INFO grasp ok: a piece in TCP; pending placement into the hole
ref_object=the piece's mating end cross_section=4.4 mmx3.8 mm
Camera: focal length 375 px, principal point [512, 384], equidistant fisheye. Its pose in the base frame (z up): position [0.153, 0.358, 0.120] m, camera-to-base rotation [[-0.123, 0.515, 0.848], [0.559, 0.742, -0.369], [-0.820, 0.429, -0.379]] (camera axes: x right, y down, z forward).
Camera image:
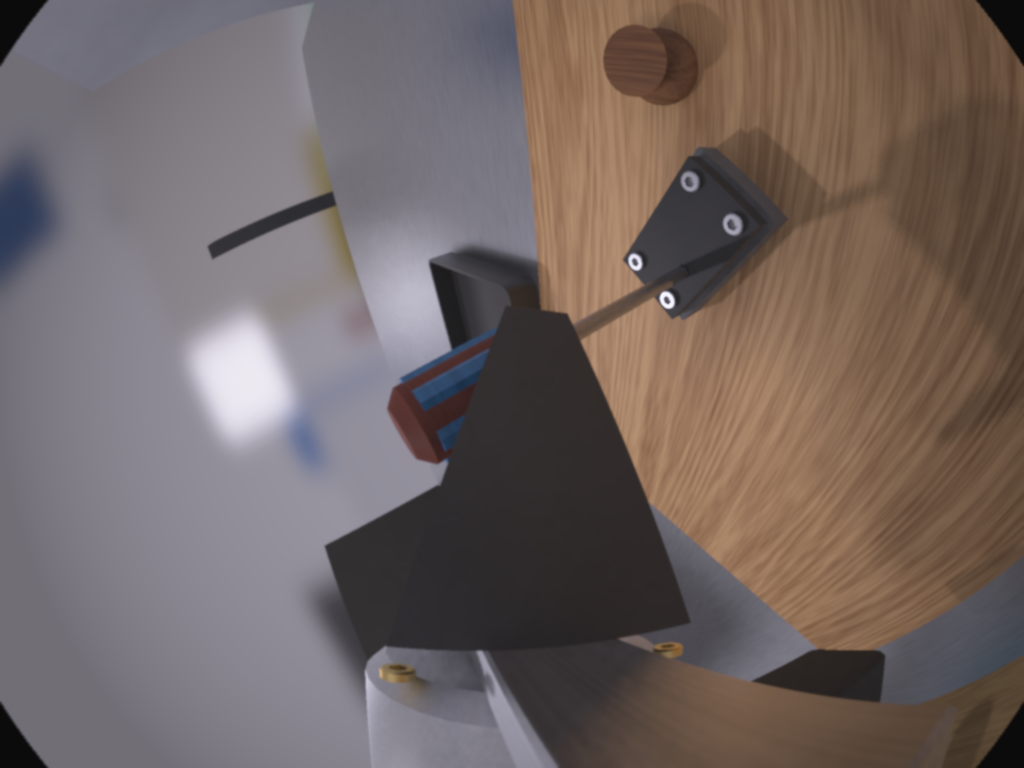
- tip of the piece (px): [683, 271]
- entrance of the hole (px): [683, 271]
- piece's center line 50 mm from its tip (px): [575, 333]
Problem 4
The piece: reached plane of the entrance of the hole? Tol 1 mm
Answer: yes
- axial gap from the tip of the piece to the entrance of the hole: 0 mm
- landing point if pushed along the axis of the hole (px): [683, 271]
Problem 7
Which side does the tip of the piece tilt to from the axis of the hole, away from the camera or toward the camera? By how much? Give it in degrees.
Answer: away, 1°
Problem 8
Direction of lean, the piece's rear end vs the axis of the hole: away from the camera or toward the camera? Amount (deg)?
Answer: toward, 1°
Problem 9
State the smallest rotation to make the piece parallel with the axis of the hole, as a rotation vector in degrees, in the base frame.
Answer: [3, -1, 0]
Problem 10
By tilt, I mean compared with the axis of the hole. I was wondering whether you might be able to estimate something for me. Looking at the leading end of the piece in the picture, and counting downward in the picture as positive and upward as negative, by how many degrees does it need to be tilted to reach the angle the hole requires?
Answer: +3°
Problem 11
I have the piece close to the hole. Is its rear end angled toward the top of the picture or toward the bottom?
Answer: Bottom
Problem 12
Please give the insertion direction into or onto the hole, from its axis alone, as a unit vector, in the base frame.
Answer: [0.00, 0.00, -1.00]
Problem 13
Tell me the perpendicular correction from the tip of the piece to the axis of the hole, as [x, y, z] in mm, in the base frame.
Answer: [0.1, -0.2, 0.0]
